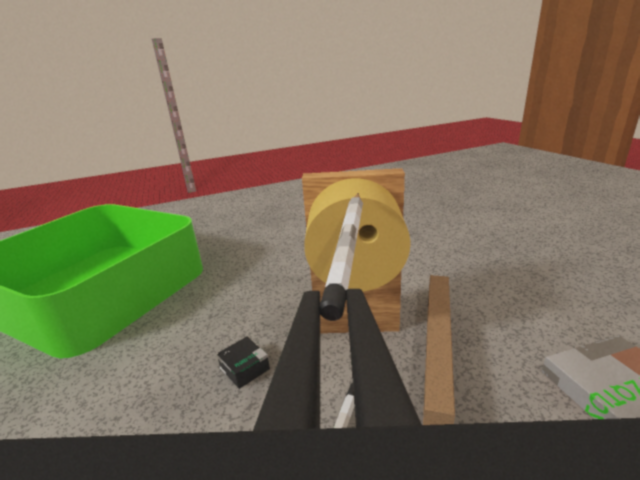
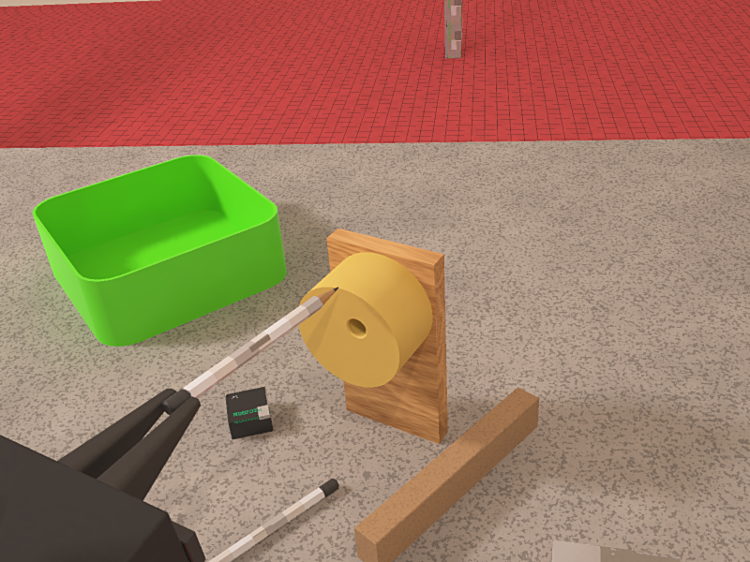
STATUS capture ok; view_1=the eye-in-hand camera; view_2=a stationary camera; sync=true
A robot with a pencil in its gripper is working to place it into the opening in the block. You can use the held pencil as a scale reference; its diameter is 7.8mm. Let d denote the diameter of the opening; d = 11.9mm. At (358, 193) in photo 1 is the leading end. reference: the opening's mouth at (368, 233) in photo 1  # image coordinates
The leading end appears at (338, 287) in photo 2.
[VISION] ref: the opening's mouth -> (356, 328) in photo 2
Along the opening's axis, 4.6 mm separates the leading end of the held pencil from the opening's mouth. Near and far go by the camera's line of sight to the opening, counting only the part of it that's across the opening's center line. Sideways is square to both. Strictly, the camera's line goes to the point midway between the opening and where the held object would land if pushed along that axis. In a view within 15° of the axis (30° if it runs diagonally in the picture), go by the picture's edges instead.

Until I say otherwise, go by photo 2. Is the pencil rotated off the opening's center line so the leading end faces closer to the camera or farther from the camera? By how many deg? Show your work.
If it were straight, the pencil would be seen about 48° from end-on
It's seen about 52° from end-on
Its back end leans 52 - 48 = 4° farther from the camera, so its leading end points closer to the camera
Answer: 4° closer
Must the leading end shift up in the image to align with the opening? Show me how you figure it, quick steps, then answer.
Leading end at (338, 287), opening at (356, 328)
Gap along the axis ≈ 4.6 mm
Pushed straight in, it lands at (342, 283)
Its miss has a component of 41.9 px up in the image
Scale that way ≈ 1.81 px/mm
Offset = 41.9 / 1.81 = 23.1 mm
Answer: no
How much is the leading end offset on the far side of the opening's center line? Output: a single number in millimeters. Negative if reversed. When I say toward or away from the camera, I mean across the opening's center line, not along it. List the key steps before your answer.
Photo 2: leading end at (338, 287), opening at (356, 328)
Photo 1: leading end at (358, 193), opening at (368, 233)
Let g be the gap along the axis, d the offset away from photo 2's camera, and s the offset downward in photo 2
s ≈ -23.2 mm
In photo 2 it looks -9.2 mm out along the axis: 0.76 g + 0.65 d + 0.02 s = -9.2
In photo 1 it looks -1.6 mm across the axis (right is positive): -0.74 d + 0.67 s = -1.6
Solving: g = 4.6 mm, d = -18.8 mm
Answer: -18.8
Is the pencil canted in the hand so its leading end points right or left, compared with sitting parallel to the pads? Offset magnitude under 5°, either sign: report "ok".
right
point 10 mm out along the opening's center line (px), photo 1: (369, 240)
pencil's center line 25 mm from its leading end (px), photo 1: (354, 208)
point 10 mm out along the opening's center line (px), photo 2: (347, 338)
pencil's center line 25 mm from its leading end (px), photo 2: (307, 309)
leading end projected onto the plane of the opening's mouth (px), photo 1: (357, 190)
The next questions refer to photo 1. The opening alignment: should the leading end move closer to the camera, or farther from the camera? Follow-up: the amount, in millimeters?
29.7 mm farther
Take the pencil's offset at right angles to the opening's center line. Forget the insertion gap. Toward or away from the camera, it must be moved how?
Away from the camera
